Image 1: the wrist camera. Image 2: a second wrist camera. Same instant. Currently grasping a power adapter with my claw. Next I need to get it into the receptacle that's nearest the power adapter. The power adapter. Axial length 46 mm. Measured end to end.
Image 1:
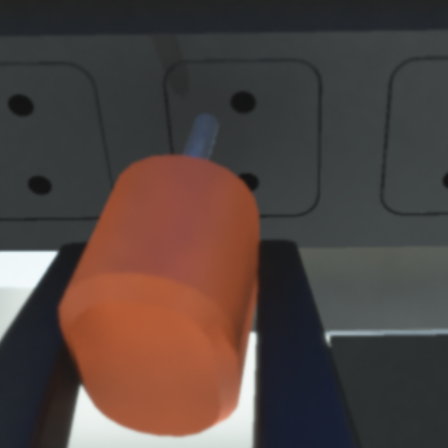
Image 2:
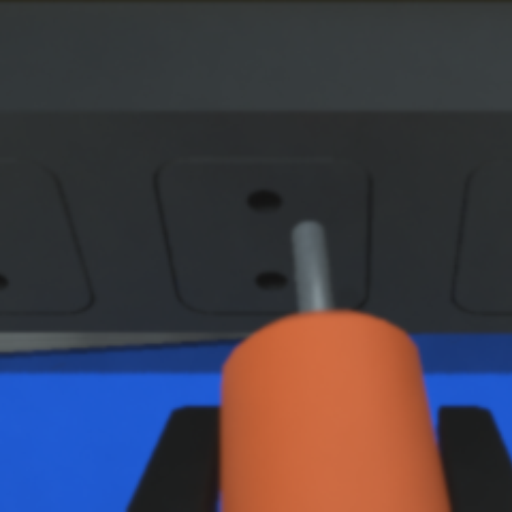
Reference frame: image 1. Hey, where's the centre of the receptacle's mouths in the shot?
(245, 144)
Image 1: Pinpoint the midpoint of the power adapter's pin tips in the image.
(211, 161)
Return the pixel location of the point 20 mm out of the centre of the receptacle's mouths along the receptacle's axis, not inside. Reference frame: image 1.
(240, 207)
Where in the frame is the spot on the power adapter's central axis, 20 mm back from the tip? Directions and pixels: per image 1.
(188, 237)
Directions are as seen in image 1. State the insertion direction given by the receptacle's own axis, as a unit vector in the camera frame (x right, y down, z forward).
[0.00, -0.49, 0.87]
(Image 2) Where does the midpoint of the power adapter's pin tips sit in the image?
(309, 276)
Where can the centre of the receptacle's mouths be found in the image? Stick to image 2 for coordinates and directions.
(268, 243)
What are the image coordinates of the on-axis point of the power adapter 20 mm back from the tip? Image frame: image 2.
(322, 405)
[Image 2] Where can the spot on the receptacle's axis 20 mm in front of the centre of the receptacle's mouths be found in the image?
(258, 371)
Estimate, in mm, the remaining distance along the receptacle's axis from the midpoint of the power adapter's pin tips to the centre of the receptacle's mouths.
5.8 mm
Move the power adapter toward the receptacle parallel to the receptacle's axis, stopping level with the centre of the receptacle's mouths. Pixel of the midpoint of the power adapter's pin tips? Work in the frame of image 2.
(311, 242)
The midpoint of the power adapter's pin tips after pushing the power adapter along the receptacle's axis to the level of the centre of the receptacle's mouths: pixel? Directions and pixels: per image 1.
(213, 145)
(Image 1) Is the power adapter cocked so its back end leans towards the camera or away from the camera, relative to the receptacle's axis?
Away
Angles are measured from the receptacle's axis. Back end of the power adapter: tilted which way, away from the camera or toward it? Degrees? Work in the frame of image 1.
Away from the camera, 5.6°
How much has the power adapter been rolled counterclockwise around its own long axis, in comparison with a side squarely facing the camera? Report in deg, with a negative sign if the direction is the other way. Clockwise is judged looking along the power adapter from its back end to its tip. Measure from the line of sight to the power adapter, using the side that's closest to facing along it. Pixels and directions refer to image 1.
16.9
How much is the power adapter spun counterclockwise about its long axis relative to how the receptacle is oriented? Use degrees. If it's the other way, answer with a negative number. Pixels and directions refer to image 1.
0.0
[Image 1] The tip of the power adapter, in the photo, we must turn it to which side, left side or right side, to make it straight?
left
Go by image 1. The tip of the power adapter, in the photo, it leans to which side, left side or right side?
right
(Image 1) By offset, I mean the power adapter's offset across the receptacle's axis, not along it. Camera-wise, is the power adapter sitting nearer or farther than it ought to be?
farther
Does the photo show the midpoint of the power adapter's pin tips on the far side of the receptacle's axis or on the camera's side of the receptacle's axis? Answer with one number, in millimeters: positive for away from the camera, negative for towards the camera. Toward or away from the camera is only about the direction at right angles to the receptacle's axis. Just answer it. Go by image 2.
-0.6
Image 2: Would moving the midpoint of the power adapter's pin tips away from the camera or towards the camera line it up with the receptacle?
Away
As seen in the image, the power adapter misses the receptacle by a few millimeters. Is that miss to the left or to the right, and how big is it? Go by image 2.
To the right, 6.2 mm
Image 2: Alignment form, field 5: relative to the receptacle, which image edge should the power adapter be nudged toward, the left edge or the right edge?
Left edge
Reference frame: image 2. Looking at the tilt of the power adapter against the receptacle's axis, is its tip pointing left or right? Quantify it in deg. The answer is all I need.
5.9° left
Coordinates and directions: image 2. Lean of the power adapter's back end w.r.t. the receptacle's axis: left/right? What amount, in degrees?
5.9° right
